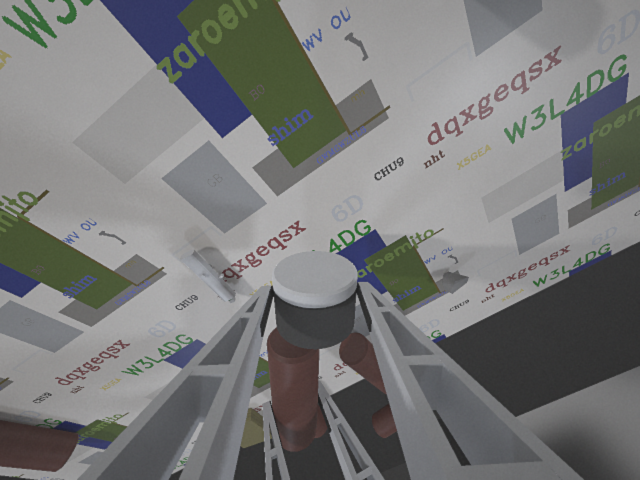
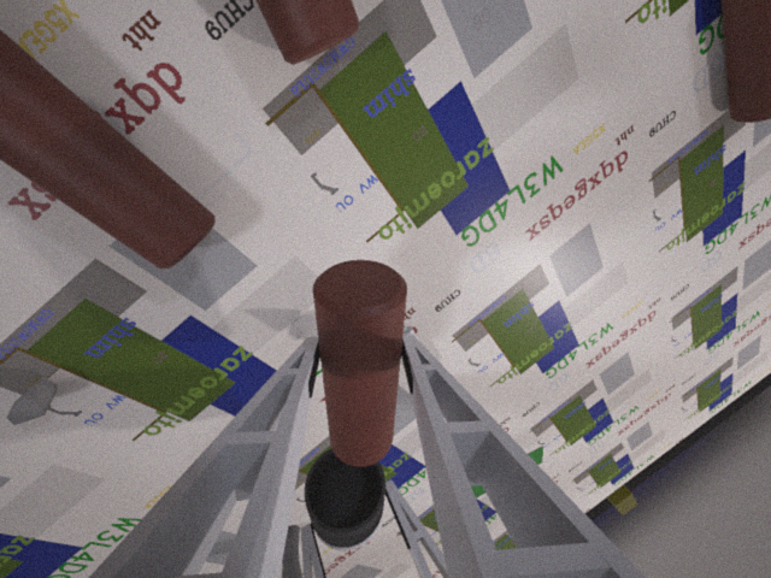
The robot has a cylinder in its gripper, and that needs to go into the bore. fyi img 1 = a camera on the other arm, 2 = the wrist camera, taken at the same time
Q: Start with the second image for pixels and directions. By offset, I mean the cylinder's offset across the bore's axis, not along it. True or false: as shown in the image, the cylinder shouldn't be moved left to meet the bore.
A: False

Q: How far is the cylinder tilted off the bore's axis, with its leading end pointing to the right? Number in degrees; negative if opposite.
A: 0

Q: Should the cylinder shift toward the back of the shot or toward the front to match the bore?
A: Toward the front

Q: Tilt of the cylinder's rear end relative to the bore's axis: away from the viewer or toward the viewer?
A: away

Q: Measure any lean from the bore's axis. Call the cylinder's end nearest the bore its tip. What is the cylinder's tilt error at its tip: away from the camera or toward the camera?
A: The tip is off by 3° toward the camera.
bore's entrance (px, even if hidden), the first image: (315, 319)
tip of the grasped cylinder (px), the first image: (293, 338)
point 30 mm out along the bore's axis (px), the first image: (315, 361)
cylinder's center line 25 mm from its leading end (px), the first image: (294, 367)
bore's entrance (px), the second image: (345, 484)
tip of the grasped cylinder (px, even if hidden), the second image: (361, 435)
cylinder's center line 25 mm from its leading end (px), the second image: (361, 405)
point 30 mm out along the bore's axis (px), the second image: (342, 457)
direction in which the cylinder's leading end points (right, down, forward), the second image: [-0.04, 0.81, 0.58]
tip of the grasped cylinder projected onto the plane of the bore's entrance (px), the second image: (362, 455)
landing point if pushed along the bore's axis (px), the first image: (291, 308)
